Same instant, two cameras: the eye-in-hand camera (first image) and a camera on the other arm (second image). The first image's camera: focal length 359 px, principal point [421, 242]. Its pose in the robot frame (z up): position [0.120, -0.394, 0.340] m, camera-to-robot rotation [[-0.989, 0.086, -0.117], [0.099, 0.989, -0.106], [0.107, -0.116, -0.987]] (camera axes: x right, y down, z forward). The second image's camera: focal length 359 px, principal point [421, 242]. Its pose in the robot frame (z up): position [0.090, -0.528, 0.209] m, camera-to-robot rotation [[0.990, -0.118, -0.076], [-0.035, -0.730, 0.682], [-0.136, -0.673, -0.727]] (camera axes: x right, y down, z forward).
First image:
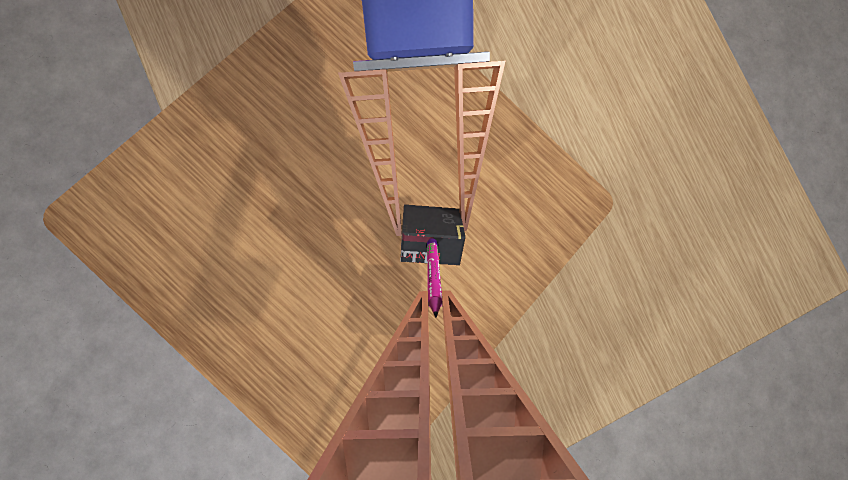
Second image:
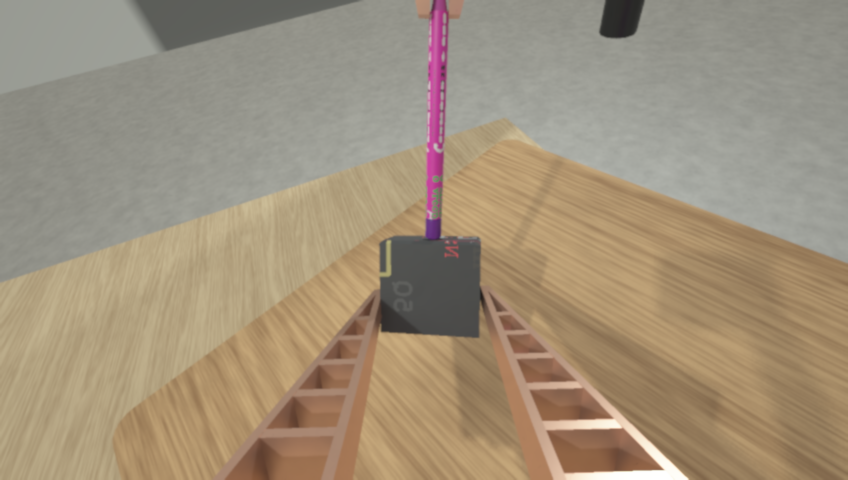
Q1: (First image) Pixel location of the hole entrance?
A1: [432, 245]
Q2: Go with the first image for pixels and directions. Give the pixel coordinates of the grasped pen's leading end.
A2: [432, 242]
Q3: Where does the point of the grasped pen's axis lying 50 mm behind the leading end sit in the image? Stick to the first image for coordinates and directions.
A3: [433, 272]
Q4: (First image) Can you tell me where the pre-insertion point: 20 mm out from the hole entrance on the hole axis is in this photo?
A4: [433, 262]
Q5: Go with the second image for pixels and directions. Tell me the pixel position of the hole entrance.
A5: [432, 239]
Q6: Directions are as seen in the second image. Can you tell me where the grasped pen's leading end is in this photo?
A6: [433, 238]
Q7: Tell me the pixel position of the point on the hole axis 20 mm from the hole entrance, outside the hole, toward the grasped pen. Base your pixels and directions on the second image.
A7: [432, 194]
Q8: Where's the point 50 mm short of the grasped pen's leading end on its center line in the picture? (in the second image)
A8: [436, 118]
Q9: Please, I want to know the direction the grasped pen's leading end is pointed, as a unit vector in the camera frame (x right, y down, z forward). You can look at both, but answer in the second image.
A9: [-0.01, 0.93, 0.37]
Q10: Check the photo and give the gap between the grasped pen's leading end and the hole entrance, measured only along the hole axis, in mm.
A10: 0.8 mm
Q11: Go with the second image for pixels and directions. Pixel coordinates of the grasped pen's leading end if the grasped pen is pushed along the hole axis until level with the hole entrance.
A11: [433, 239]
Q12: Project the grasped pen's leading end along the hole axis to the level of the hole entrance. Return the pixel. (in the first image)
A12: [432, 242]
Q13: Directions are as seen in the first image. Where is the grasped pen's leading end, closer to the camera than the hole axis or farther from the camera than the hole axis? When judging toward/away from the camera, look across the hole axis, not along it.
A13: closer
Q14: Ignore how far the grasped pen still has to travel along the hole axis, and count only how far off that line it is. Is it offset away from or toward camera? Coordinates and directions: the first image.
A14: Toward
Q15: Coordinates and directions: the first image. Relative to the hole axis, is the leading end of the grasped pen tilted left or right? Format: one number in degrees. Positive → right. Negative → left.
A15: +1
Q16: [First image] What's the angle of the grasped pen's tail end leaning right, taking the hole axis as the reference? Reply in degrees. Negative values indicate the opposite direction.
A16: -1
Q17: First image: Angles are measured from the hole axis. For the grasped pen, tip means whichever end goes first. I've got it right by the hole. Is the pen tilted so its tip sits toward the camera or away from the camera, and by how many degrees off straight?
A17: Tip away from the camera, 15°
